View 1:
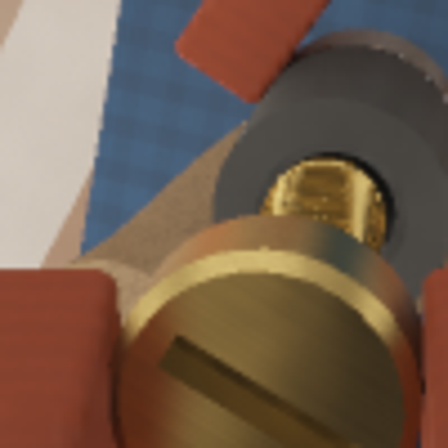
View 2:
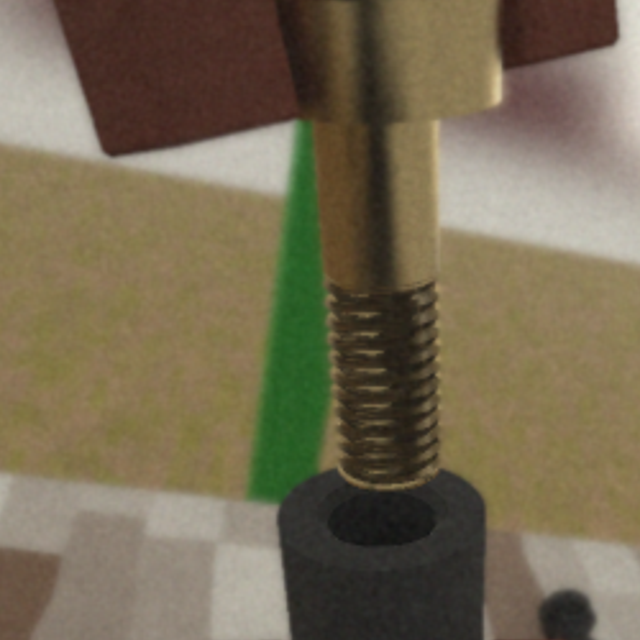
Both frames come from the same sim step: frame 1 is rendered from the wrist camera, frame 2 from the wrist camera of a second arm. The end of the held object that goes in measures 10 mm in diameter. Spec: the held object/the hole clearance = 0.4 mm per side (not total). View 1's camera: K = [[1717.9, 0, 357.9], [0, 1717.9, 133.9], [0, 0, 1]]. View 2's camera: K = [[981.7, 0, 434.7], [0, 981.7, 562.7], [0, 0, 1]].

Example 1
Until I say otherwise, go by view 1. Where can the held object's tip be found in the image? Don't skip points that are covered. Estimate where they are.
(325, 215)
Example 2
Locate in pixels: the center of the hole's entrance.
(331, 216)
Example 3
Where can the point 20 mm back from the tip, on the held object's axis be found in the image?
(298, 297)
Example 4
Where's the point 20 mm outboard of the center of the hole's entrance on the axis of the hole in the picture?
(306, 294)
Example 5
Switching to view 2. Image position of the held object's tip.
(389, 467)
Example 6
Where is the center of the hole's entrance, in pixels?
(382, 510)
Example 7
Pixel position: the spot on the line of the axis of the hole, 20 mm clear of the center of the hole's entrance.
(373, 313)
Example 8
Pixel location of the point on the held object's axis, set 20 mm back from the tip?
(381, 253)
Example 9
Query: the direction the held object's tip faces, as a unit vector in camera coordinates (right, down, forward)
[0.01, 0.82, 0.57]
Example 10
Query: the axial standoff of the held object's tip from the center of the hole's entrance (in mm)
5.6
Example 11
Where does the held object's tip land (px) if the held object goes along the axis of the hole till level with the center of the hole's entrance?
(391, 518)
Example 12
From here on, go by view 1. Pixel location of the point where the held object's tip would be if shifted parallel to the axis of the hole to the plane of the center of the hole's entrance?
(332, 196)
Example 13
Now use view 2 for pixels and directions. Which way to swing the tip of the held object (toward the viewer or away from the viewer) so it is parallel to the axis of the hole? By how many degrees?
0 degrees
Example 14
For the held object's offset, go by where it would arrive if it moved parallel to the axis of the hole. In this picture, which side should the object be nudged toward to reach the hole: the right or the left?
It should be nudged toward the left.
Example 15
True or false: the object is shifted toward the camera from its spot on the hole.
True
